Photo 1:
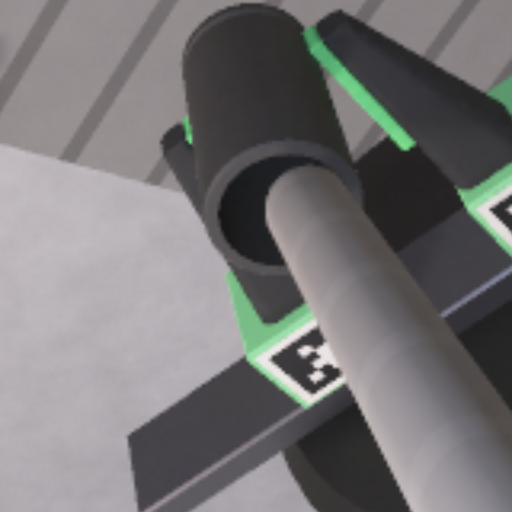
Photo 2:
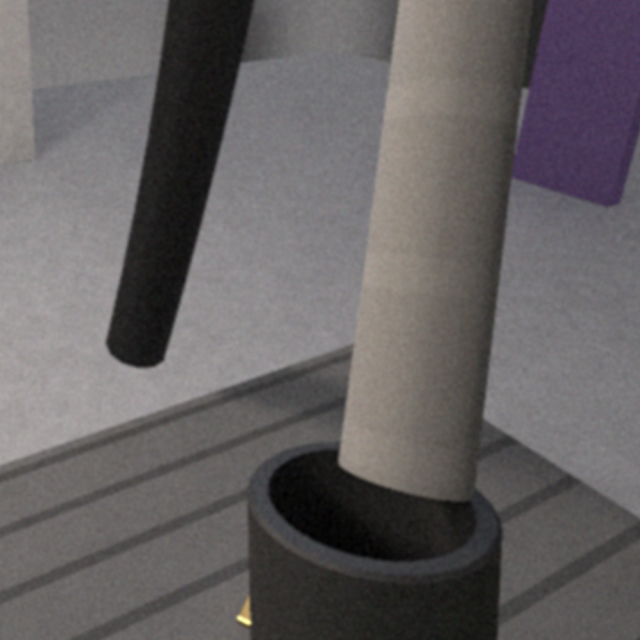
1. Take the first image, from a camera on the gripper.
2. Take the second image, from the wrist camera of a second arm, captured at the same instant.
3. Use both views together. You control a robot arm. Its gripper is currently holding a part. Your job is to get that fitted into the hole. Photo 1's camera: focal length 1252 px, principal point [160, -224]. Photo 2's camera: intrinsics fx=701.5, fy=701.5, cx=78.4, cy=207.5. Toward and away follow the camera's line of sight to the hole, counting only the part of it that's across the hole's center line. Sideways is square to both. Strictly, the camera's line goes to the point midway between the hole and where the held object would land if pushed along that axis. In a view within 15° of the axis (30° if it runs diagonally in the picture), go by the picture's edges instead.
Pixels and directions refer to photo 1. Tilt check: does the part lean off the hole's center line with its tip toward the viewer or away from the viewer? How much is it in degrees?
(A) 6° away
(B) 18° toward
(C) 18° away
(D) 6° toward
C
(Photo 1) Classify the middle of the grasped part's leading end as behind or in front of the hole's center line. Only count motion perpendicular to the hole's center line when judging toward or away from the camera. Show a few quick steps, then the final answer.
Photo 1: tip at [307, 208], hole at [284, 211]
Photo 2: tip at [403, 477], hole at [366, 497]
Let g be the gap along the axis, d the offset away from photo 1's camera, and s the offset to the right in photo 1
s ≈ 2.8 mm
In photo 1 it looks 0.3 mm out along the axis: 0.62 g + 0.78 d - 0.01 s = 0.3
In photo 2 it looks 2.1 mm out along the axis: 0.85 g - 0.52 d = 2.1
Solving: g = 1.8 mm, d = -1.0 mm
Final answer: in front
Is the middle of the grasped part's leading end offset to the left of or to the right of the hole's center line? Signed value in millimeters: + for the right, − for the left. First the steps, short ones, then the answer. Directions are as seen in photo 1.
Tip at [307, 208], hole at [284, 211]
Gap along the axis ≈ 1.8 mm
Pushed straight in, it lands at [305, 198]
Its miss has a component of 23.4 px to the right
Scale that way ≈ 8.22 px/mm
Offset = 23.4 / 8.22 = 2.8 mm
Final answer: 2.8
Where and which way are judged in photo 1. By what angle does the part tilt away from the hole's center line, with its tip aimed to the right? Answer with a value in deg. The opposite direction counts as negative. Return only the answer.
-6
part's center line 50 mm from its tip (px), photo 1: [438, 421]
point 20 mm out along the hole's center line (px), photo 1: [313, 332]
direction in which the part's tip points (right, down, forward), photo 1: [-0.09, 0.00, 1.00]
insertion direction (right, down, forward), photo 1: [-0.06, -0.32, 0.95]
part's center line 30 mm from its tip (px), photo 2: [447, 128]
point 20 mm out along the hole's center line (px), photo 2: [369, 269]
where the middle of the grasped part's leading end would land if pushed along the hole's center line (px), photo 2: [403, 496]
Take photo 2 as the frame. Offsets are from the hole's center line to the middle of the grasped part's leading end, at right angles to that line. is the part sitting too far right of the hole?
yes
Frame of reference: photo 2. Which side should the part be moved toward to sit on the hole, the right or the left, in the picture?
left
